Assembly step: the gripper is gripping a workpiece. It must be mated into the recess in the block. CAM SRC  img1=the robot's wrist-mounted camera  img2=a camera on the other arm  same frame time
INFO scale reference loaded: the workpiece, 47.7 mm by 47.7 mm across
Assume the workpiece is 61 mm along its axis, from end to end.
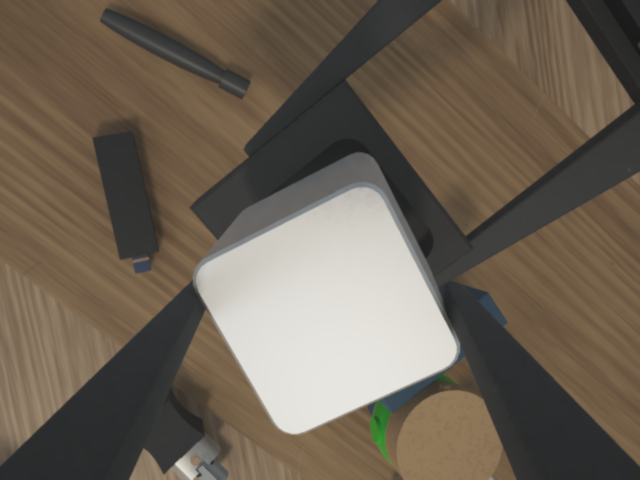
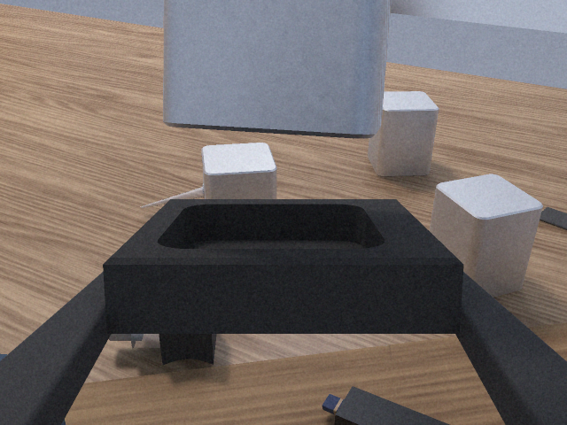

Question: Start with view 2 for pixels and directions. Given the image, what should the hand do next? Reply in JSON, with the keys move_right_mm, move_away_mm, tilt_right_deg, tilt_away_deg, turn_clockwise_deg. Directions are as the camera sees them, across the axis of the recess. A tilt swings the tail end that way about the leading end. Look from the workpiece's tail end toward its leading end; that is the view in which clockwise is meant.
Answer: {"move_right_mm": -2.5, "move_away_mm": 0.0, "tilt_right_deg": -3, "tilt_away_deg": 0, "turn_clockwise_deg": -11}
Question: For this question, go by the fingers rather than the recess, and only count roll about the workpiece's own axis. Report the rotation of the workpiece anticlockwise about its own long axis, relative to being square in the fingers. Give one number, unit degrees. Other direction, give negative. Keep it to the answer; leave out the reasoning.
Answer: 28
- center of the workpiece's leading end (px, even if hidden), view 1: (334, 248)
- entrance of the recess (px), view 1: (338, 234)
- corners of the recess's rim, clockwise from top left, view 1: (233, 222), (351, 128), (442, 246), (326, 331)
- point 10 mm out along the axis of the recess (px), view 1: (338, 241)
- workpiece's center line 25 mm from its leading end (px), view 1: (331, 271)
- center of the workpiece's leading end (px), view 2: (282, 127)
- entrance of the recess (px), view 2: (272, 222)
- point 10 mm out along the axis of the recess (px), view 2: (272, 184)
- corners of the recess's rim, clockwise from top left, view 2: (187, 203), (360, 203), (390, 248), (150, 248)
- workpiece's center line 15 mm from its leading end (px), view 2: (285, 65)
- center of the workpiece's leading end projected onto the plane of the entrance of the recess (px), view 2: (282, 222)
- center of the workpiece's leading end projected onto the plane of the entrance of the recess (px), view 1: (333, 228)
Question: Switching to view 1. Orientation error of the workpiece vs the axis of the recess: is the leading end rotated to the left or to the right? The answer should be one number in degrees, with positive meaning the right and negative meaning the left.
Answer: 2
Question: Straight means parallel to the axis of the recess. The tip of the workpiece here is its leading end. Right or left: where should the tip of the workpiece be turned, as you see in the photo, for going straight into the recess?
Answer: left
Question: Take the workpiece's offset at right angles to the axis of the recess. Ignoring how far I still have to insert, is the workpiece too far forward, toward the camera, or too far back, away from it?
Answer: It's too far forward.
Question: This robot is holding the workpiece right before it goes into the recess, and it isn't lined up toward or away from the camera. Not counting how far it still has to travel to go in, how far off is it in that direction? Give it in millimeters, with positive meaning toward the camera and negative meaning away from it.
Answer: +2.0 mm
